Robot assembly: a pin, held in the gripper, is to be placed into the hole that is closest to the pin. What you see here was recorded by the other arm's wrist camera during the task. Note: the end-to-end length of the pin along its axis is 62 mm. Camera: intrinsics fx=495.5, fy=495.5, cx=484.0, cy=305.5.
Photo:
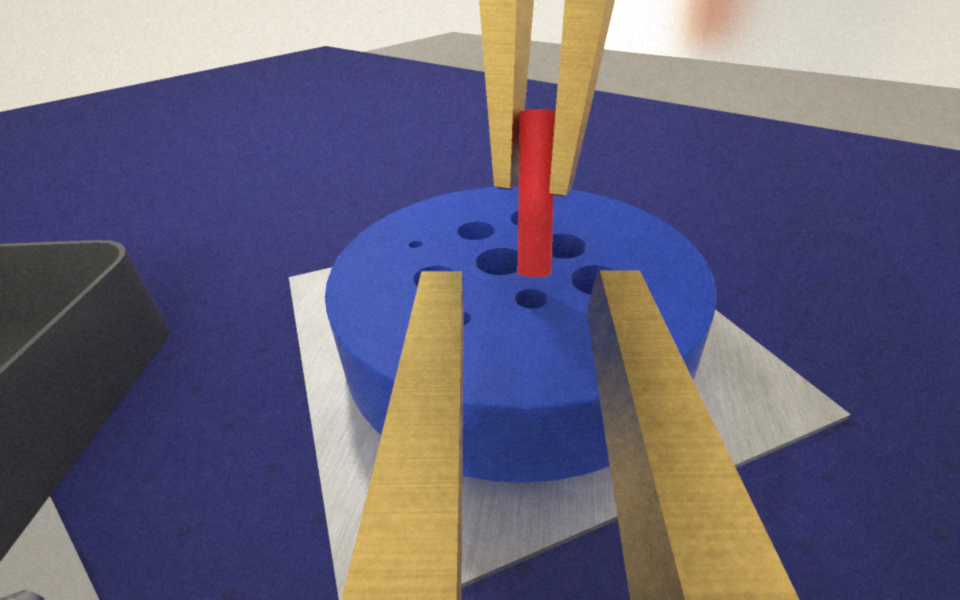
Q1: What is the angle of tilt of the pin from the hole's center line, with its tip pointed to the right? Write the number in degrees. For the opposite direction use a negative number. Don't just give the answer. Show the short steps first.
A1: Tip at [534, 273]
50 mm back along its center line: [537, 145]
If it were straight, that would be at [537, 154]
The difference has a component of 1.0 px to the left
At about 2.74 px/mm, that's 1.0 / 2.74 = 0.4 mm
Its tail end leans asin(0.4 / 50) = 0° that way
Answer: 0
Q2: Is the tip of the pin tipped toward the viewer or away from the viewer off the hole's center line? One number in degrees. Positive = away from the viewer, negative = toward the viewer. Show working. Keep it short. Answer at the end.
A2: If it were straight, the pin would be seen about 56° from end-on
It's seen about 77° from end-on
Its tail end leans 77 - 56 = 21° away from the viewer, so its tip points toward the viewer
Answer: -21
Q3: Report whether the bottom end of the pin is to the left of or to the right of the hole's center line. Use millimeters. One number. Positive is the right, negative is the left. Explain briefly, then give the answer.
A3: Tip at [534, 273], hole at [531, 298]
Gap along the axis ≈ 11.0 mm
Pushed straight in, it lands at [533, 294]
Its miss has a component of 2.1 px to the right
Scale that way ≈ 2.37 px/mm
Offset = 2.1 / 2.37 = 0.9 mm
Answer: +0.9
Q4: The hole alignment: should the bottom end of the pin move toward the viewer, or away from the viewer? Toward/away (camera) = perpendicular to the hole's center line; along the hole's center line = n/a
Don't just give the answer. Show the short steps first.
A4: Tip at [534, 273], hole at [531, 298]
Gap along the axis ≈ 11.0 mm
Pushed straight in, it lands at [533, 294]
Its miss has a component of 3.7 px away from the viewer
Scale that way ≈ 1.4 px/mm
Offset = 3.7 / 1.4 = 2.6 mm
Answer: Toward
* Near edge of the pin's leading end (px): [534, 277]
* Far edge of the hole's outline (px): [531, 288]
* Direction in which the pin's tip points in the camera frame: [0.01, 0.96, 0.29]
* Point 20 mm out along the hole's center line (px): [532, 257]
